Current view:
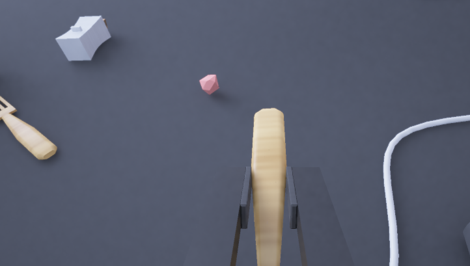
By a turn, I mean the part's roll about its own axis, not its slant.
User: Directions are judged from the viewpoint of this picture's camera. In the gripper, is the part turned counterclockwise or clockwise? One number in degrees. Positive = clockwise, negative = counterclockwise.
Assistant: -4
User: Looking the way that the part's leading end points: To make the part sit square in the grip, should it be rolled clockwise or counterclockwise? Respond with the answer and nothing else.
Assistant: clockwise
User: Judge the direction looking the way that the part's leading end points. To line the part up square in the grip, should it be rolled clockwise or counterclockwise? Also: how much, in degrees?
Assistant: clockwise, 4°
